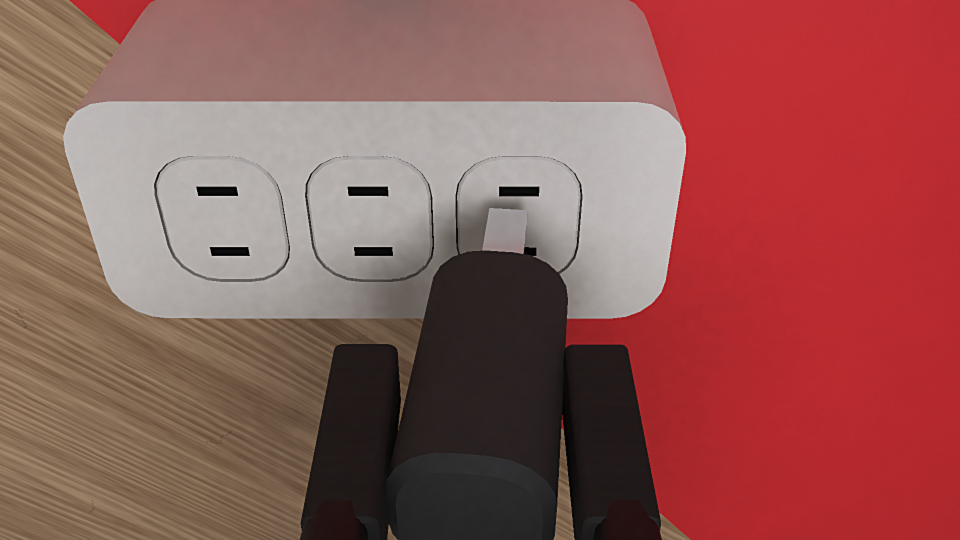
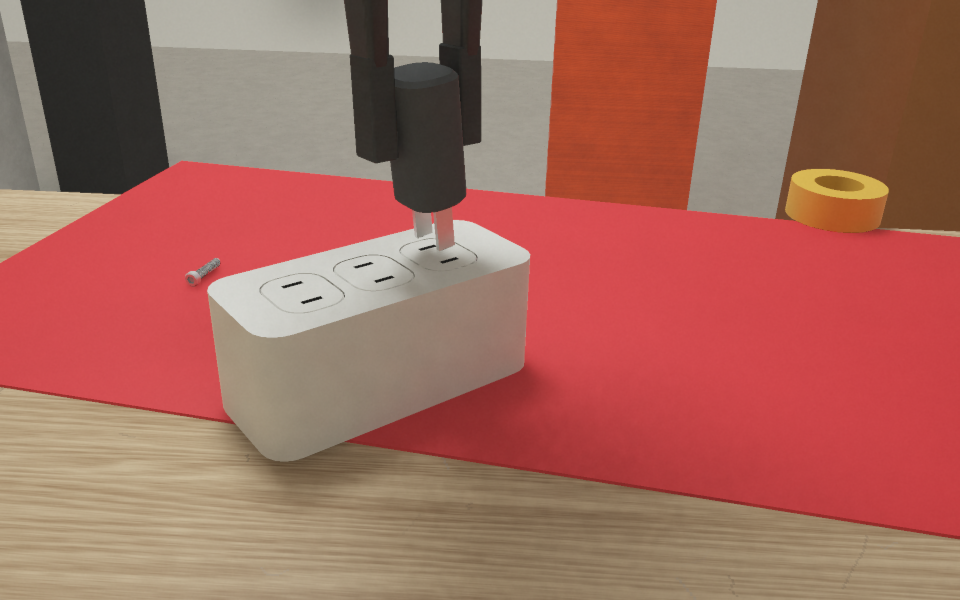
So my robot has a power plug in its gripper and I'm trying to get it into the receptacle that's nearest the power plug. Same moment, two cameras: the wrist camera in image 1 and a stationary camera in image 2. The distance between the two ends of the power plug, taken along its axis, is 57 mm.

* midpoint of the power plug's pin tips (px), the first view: [508, 242]
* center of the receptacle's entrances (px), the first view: [518, 222]
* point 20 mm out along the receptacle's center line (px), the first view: [522, 298]
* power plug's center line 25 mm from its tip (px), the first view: [493, 344]
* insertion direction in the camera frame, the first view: [0.00, -0.63, 0.78]
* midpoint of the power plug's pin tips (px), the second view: [434, 241]
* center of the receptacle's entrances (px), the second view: [438, 253]
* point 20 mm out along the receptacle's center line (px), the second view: [438, 197]
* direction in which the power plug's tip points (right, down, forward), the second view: [0.06, 0.86, 0.51]
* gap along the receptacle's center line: 5.0 mm
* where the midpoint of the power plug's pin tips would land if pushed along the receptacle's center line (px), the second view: [434, 255]
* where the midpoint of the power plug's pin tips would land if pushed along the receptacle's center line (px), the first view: [507, 225]

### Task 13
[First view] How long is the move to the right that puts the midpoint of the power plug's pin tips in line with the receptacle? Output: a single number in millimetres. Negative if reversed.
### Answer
1.8

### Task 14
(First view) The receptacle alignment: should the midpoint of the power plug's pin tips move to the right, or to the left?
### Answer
right

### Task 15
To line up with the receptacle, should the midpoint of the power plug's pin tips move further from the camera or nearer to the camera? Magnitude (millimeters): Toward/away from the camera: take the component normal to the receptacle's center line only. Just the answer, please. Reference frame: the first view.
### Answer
nearer, 0.5 mm

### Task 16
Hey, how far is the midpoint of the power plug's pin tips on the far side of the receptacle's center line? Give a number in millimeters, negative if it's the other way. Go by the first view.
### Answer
0.5

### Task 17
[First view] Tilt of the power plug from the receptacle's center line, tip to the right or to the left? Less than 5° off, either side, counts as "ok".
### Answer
right

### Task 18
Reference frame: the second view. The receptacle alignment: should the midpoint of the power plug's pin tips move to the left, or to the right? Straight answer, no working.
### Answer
right

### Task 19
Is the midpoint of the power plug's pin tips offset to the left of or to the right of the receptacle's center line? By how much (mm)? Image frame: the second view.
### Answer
left, 1.2 mm
